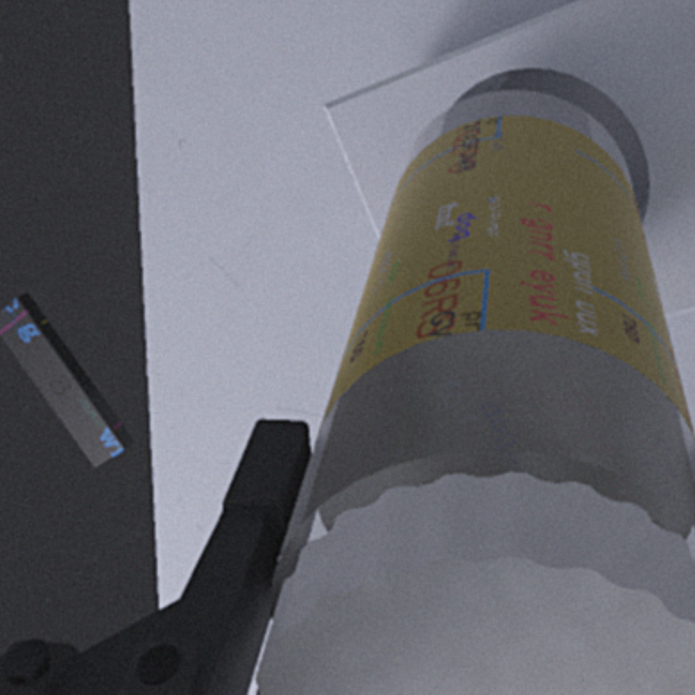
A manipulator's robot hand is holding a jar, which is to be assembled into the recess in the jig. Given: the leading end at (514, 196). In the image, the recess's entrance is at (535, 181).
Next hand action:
Tilt the jar's rear end 14° left and 12° up in the image, pivoting on its leading end. Move the jar 2.8 mm right and 1.4 mm up in the image. Then slide it straight in.
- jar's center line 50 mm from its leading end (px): (511, 300)
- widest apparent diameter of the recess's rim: 228 px
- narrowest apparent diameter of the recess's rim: 213 px
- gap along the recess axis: 11.8 mm
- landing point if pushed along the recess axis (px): (525, 185)
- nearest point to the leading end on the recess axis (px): (524, 192)
